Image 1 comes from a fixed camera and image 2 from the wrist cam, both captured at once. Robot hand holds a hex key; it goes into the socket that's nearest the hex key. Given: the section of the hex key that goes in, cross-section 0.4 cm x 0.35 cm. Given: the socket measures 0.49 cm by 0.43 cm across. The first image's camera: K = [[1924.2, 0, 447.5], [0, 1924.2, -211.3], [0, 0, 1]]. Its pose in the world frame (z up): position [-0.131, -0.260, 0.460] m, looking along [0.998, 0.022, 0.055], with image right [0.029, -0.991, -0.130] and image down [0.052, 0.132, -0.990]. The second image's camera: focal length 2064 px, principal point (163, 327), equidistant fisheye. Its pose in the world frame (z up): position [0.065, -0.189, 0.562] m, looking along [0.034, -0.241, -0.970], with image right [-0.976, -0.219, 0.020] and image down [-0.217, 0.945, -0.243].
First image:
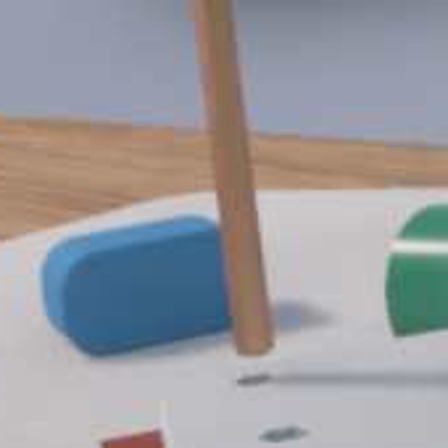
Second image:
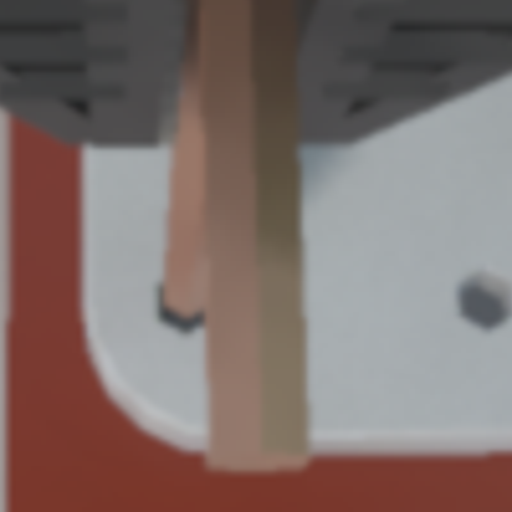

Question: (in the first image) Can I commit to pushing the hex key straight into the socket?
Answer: Yes. It's lined up and straight, so guide it straight in.
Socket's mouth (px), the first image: (259, 379)
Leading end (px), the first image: (255, 353)
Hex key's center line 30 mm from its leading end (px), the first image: (219, 62)
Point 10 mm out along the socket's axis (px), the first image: (246, 281)
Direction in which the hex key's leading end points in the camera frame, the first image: [0.13, 0.99, -0.06]
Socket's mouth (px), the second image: (186, 301)
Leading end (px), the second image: (187, 292)
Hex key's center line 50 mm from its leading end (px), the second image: (214, 35)
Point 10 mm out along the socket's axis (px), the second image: (190, 264)
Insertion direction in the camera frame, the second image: [-0.02, 0.24, 0.97]
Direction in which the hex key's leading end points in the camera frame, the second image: [-0.02, 0.24, 0.97]
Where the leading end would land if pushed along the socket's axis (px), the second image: (186, 301)
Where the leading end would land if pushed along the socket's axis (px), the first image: (259, 379)
